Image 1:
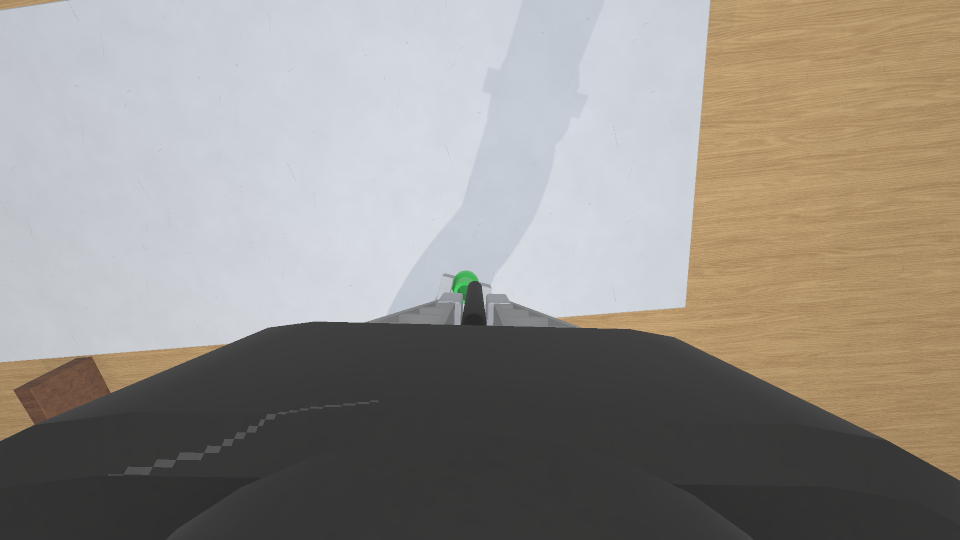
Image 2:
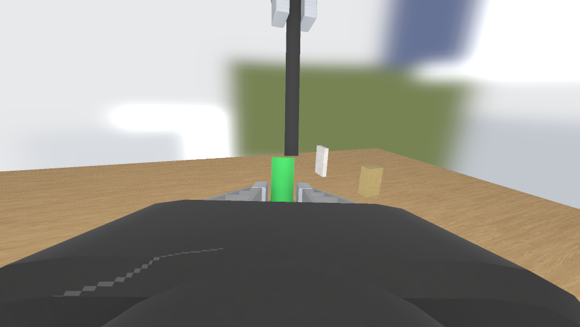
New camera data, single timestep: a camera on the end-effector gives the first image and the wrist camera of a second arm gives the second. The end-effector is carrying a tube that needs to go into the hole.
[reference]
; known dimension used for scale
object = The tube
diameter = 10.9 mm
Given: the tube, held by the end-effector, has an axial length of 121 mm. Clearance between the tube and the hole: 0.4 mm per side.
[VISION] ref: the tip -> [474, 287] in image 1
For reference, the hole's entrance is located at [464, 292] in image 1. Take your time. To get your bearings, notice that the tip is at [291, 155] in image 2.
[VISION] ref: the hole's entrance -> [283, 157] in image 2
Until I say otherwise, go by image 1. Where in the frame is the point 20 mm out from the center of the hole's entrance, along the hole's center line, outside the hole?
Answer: [464, 296]
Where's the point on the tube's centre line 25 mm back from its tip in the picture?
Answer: [474, 292]
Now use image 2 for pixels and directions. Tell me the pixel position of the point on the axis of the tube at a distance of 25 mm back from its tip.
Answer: [291, 123]
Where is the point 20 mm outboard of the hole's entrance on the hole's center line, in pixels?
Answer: [283, 130]
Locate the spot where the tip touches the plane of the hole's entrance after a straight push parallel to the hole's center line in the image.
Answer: [291, 157]
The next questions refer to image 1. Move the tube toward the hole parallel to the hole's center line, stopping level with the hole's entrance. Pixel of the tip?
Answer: [474, 287]
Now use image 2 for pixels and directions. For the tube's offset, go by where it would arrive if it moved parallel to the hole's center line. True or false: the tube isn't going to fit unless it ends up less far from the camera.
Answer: True
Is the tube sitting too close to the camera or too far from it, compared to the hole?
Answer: Too far
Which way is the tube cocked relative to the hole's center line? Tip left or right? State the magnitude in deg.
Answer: right, 1 degree
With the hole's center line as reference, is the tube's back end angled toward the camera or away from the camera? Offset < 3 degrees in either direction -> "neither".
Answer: neither
